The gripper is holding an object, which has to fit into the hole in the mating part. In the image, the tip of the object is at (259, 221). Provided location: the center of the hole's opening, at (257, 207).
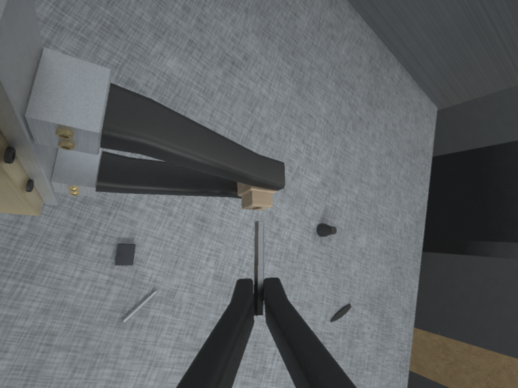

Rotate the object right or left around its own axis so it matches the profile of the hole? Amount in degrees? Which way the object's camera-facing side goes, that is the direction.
Can't tell exactly from this view: probably between 20 degrees left and 26 degrees right. I'd look again from closer, or from another side.

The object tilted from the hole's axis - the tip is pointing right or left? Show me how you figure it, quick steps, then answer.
Tip at (259, 221)
30 mm back along its center line: (259, 283)
If it were straight, that would be at (262, 283)
The difference has a component of 3.0 px left
At about 2.07 px/mm, that's 3.0 / 2.07 = 1.4 mm
Its tail end leans asin(1.4 / 30) = 3° that way, so its tip points right
Answer: right

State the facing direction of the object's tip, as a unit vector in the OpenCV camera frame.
[0.01, -0.96, 0.28]

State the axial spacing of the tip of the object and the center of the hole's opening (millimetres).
7.1

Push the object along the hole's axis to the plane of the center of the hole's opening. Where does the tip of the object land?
(259, 208)
